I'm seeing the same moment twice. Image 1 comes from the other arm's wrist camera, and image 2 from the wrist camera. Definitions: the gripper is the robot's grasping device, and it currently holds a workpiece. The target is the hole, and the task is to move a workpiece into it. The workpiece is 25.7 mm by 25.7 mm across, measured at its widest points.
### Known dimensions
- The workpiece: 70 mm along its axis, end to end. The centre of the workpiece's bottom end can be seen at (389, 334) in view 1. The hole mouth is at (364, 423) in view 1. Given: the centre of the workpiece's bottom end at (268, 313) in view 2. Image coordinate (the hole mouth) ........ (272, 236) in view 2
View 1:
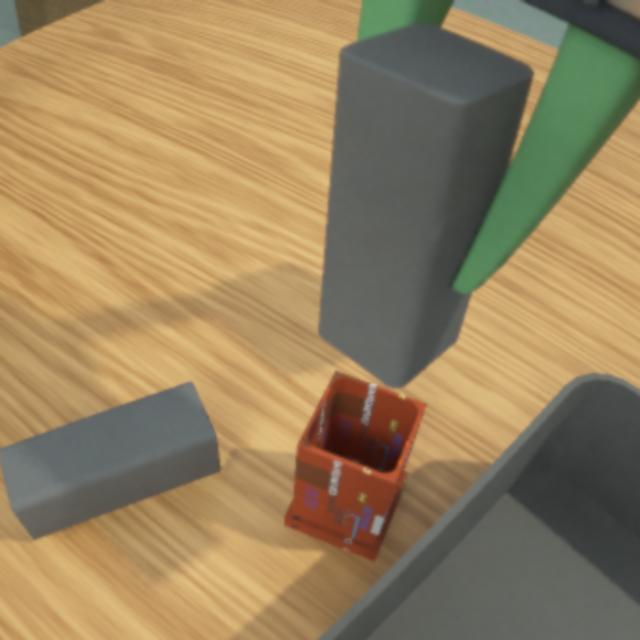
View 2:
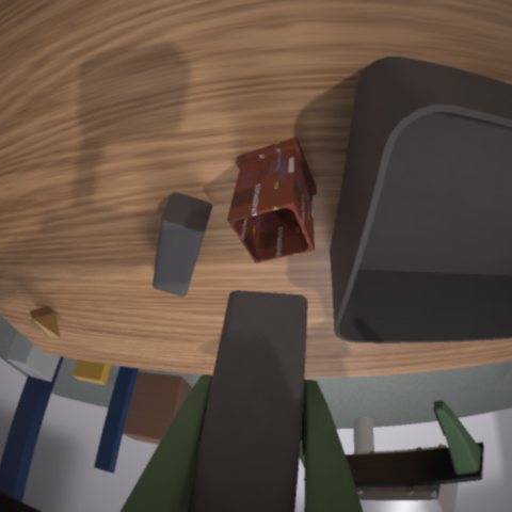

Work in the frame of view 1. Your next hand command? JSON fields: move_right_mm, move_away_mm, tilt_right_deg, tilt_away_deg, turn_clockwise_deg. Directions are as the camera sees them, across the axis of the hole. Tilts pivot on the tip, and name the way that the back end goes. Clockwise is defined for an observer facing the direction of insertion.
{"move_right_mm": -1.4, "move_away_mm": 0.1, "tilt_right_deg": 1, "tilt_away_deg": -1, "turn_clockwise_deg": -21}
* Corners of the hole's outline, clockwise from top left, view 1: (337, 373), (422, 404), (393, 477), (302, 442)
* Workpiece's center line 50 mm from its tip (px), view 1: (423, 152)
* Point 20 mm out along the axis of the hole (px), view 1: (373, 380)
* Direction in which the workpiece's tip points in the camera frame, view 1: [-0.05, 0.55, 0.83]
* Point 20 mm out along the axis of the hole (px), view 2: (269, 273)
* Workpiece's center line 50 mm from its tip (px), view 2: (250, 459)
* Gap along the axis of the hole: 38.5 mm
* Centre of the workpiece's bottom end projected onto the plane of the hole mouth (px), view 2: (275, 235)
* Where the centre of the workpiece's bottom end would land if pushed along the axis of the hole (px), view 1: (369, 424)
